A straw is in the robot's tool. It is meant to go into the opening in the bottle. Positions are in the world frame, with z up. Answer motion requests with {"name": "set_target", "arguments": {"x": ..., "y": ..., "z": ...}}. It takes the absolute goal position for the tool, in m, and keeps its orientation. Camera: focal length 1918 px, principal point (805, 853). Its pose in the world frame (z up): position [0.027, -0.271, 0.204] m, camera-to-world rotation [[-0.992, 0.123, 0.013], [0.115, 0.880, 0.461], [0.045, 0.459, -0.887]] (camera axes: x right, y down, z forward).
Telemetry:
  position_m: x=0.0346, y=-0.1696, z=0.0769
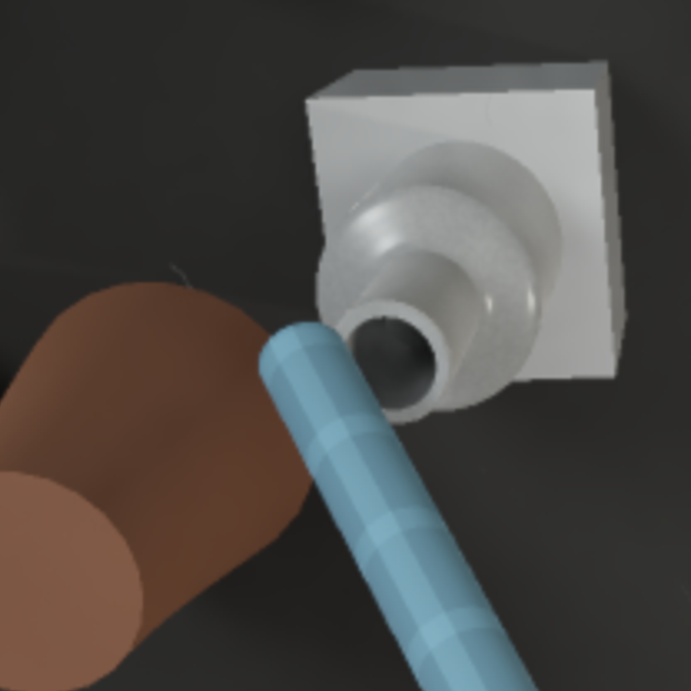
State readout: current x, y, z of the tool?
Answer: x=0.0346, y=-0.1696, z=0.0769
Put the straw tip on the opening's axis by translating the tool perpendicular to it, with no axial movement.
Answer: {"name": "set_target", "arguments": {"x": 0.0266, "y": -0.1665, "z": 0.0769}}
